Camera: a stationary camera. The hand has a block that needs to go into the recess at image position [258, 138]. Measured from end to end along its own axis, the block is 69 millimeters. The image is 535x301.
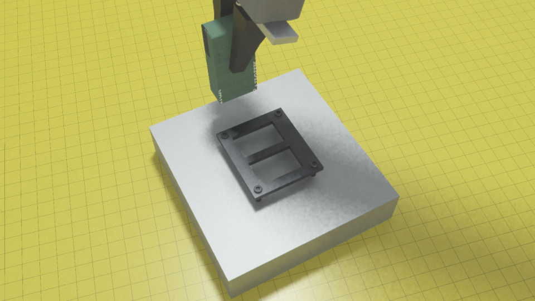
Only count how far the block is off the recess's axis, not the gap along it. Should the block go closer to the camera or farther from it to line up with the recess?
Closer
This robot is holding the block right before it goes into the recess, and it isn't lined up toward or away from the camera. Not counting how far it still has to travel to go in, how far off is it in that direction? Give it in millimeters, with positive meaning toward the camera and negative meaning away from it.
-39.6 mm
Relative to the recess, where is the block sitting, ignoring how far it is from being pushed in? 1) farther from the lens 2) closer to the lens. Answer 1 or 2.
1
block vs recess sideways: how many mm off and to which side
18.7 mm, left
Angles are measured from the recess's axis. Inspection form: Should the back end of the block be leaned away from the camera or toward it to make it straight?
The back end should be leaned 3.0° toward the camera.
